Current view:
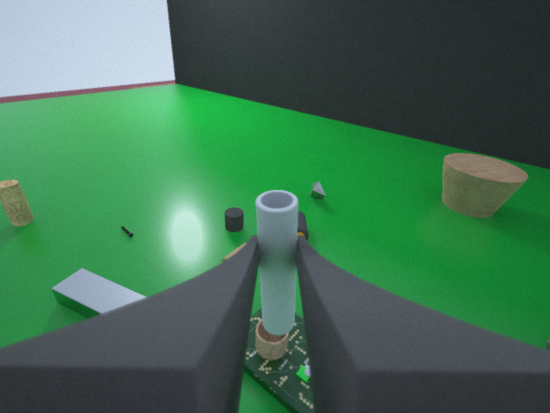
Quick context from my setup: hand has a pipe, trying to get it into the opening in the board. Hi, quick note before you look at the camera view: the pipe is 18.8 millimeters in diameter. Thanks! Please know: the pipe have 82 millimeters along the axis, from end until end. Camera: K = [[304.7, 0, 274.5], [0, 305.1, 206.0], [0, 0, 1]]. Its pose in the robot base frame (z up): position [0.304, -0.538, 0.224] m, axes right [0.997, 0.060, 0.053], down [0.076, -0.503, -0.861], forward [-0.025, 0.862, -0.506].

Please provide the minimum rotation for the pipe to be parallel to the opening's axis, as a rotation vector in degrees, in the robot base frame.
[-2, 4, 0]

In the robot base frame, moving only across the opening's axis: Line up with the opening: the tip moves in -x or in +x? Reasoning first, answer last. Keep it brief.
Move right ≈ -3.3 mm, along [1.00, -0.01, 0.00]
Move away from the camera ≈ 11.7 mm, along [0.01, 1.00, 0.00]
x: -3.3 × 1.0 + 11.7 × 0.01 = -3.2 mm
So: -x

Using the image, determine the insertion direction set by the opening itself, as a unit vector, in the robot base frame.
[0.00, 0.00, -1.00]

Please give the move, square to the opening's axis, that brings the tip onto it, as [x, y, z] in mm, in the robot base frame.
[-3.2, 11.7, 0.0]

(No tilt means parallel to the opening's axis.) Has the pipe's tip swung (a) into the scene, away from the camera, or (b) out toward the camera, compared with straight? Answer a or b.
a

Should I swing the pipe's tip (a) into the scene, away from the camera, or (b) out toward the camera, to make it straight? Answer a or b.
b

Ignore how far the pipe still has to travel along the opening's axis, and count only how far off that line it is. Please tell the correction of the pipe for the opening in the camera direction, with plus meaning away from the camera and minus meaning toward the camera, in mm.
+11.7 mm

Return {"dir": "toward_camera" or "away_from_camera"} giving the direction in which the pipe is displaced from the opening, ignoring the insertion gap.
{"dir": "toward_camera"}
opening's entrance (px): (272, 329)
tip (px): (278, 320)
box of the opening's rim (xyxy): [257, 317, 287, 342]
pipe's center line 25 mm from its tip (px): (278, 290)
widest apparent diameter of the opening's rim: 29 px
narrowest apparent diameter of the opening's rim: 25 px
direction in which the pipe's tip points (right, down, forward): [0.01, 0.85, 0.53]
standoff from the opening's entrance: 23.2 mm
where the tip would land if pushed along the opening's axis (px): (276, 345)
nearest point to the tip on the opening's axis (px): (274, 304)
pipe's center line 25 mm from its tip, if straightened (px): (281, 289)
